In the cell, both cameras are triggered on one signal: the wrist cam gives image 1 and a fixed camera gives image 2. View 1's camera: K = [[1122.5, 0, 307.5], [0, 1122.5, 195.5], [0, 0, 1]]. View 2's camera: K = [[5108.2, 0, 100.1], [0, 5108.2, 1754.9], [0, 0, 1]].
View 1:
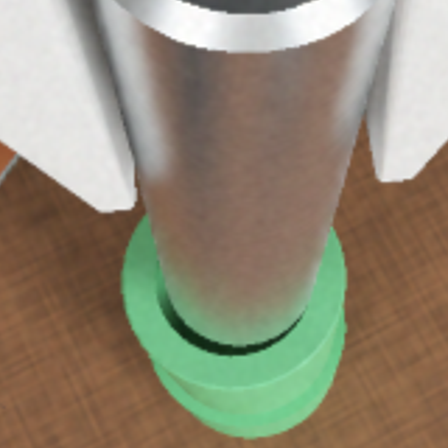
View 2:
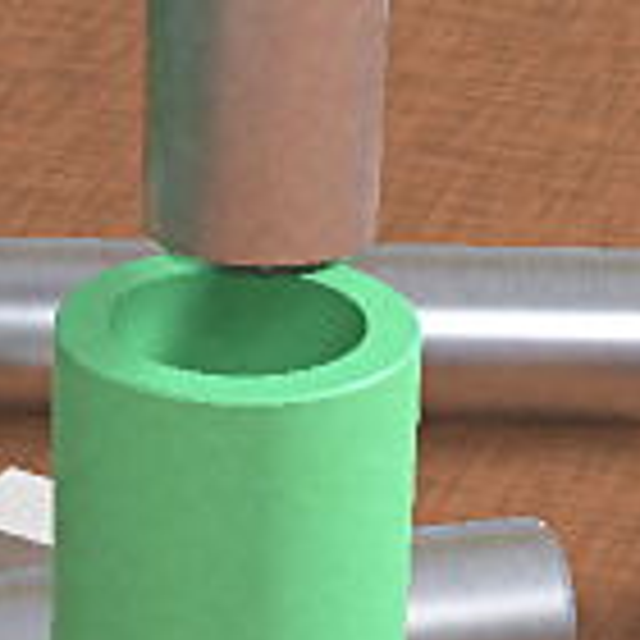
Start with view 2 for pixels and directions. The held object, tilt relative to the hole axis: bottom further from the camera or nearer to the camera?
Nearer
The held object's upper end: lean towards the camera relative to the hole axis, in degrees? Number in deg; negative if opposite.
-4
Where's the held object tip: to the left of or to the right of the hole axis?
Right
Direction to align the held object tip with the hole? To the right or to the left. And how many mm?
Left, 1 mm
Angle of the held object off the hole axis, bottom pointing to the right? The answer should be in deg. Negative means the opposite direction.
0
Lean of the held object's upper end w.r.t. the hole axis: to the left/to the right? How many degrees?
0°
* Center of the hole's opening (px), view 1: (233, 277)
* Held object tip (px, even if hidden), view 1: (240, 273)
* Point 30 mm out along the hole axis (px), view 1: (221, 225)
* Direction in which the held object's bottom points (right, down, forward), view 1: [-0.06, 0.31, 0.95]
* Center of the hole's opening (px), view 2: (238, 321)
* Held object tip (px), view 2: (258, 243)
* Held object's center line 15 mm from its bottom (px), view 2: (264, 63)
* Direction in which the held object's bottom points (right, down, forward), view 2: [-0.02, 0.81, 0.58]
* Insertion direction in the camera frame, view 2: [-0.01, 0.77, 0.63]
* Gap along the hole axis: 7 mm
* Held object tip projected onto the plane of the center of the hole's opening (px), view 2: (255, 320)
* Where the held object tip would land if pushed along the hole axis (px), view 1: (242, 283)
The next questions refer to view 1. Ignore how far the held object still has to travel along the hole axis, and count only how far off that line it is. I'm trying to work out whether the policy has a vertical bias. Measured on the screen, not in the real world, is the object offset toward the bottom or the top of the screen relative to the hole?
Bottom
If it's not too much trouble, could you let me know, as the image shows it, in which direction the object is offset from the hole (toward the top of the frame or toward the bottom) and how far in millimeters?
Toward the bottom of the frame, 1 mm
